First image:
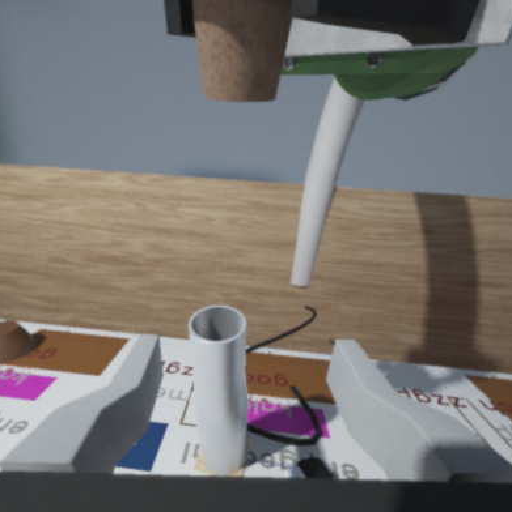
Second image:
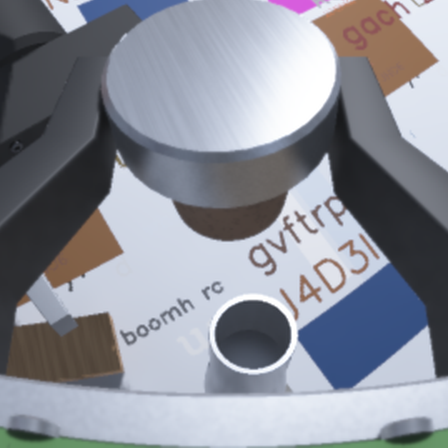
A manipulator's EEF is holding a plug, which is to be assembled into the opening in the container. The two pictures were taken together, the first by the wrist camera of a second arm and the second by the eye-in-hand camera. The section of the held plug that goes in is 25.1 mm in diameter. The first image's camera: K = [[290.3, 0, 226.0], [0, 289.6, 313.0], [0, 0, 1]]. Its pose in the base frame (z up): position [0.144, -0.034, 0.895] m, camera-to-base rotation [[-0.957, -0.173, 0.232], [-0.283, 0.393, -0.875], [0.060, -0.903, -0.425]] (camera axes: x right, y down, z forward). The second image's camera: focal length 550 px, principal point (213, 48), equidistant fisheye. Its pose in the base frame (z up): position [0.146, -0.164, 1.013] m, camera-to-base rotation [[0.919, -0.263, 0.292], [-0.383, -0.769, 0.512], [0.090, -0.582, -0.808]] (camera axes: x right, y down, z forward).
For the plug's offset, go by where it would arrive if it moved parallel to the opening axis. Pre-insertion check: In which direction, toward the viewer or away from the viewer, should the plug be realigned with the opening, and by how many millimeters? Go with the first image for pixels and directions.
Away from the viewer, 2.9 mm

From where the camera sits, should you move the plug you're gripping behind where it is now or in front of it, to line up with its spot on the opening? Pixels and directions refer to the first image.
Behind

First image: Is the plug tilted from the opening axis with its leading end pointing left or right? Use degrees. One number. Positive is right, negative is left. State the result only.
-2
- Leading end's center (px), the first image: (239, 97)
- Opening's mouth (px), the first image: (217, 322)
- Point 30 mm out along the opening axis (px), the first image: (215, 270)
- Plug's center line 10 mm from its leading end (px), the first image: (241, 52)
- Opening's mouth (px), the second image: (253, 333)
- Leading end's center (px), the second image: (229, 193)
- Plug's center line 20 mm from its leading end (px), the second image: (224, 122)
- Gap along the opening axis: 90.3 mm
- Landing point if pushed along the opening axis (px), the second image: (225, 345)
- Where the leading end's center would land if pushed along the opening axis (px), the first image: (236, 326)

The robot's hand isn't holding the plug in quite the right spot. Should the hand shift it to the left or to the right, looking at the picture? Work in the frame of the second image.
It should shift it to the right.

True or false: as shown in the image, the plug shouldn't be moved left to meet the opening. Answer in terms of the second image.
True
